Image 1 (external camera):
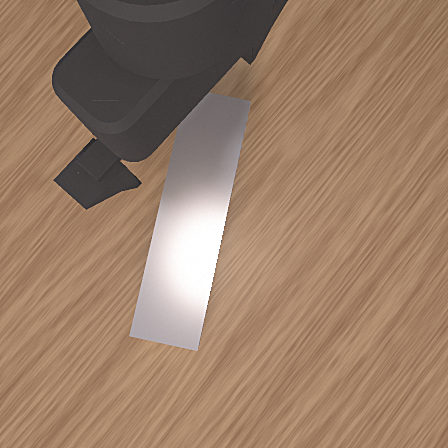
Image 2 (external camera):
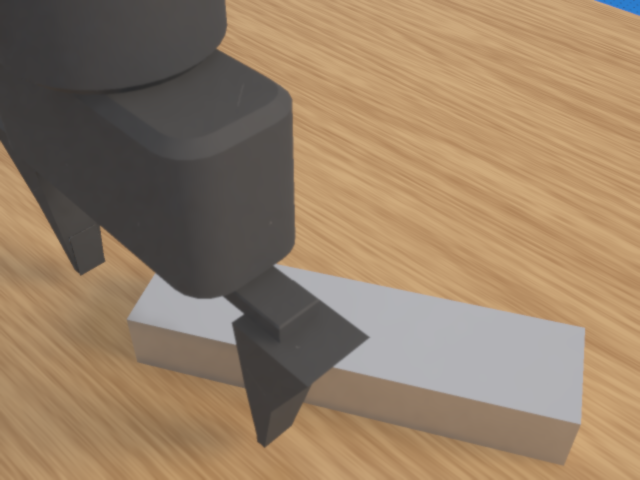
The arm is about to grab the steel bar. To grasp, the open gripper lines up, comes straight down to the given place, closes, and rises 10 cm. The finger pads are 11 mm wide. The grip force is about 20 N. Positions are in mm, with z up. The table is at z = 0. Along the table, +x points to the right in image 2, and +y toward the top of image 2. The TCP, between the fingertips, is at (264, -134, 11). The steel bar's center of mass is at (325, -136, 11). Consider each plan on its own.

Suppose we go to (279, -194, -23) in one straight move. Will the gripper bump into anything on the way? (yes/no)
yes

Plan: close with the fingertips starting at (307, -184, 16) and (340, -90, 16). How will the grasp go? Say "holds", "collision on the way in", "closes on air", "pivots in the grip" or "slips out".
holds

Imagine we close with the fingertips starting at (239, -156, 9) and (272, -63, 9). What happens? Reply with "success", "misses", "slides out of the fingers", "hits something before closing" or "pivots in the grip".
pivots in the grip

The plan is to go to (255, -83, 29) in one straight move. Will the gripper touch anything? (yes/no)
yes

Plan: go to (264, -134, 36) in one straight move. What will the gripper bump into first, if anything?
Nothing

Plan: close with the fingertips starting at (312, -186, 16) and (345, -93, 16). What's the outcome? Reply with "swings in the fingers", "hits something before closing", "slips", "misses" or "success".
success

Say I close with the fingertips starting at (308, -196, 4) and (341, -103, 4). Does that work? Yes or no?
Yes

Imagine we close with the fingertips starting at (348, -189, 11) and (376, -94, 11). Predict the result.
It swings in the fingers, since they grip too far from its center of mass.

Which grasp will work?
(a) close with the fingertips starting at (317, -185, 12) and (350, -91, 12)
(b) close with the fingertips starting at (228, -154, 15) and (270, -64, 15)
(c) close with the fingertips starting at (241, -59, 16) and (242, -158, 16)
(a)

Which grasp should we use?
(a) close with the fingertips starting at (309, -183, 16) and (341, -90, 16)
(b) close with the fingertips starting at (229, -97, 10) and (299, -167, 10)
(a)

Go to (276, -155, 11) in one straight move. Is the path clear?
Yes.
